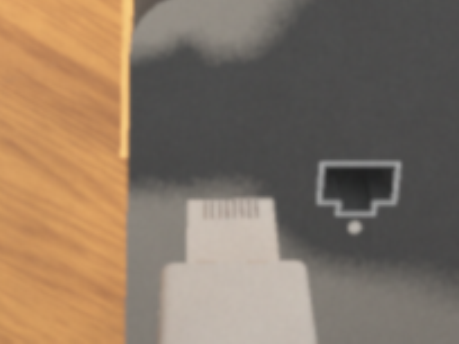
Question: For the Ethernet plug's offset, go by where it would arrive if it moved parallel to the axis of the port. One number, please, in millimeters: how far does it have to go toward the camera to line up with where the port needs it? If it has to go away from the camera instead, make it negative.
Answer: -15 mm

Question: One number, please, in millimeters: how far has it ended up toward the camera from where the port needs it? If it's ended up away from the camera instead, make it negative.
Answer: +15 mm

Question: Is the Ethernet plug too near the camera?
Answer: Yes

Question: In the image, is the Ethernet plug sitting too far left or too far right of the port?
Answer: Left

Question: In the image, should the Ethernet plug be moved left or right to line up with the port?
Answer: Right

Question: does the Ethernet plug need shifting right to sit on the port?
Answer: yes
